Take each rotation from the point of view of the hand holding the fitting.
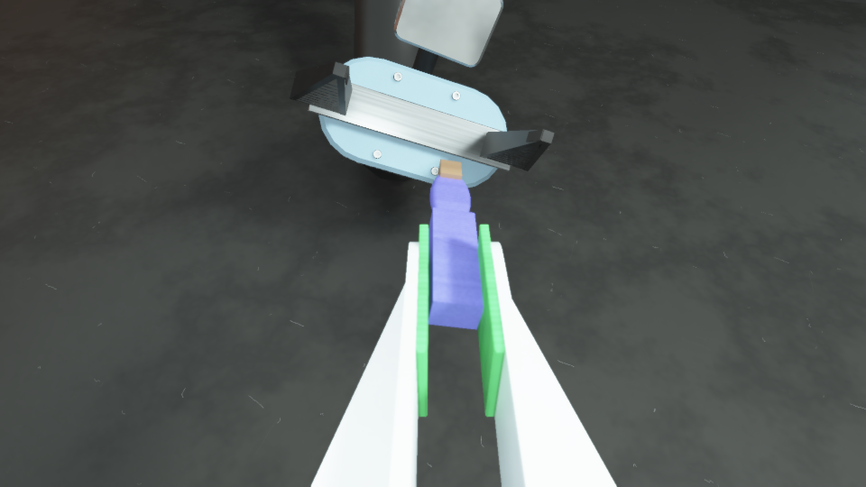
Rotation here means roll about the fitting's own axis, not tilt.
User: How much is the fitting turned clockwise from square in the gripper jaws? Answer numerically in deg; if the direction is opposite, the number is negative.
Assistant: 10
